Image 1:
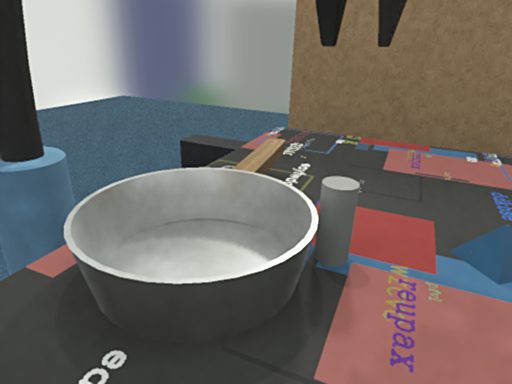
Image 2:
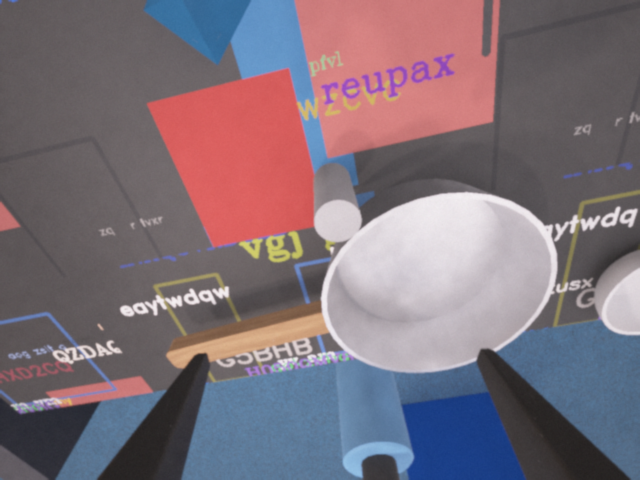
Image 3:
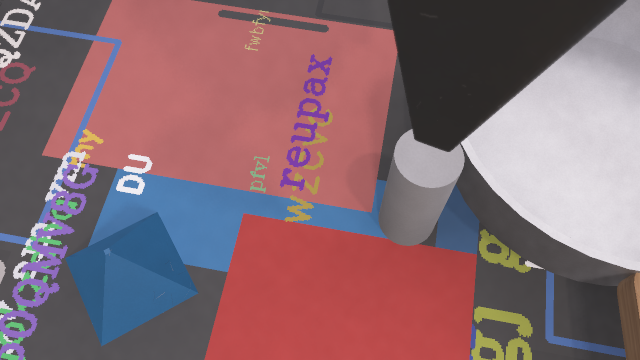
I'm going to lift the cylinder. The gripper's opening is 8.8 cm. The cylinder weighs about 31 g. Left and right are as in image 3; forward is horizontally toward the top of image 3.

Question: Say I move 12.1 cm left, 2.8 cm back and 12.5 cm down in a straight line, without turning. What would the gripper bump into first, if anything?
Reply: Nothing
